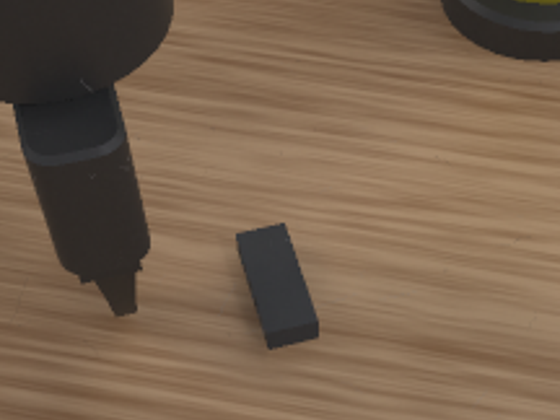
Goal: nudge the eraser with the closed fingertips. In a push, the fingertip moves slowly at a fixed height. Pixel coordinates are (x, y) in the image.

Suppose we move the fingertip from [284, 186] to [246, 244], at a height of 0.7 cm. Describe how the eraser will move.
It slides, and turns counterclockwise by about 15° (seen from above).
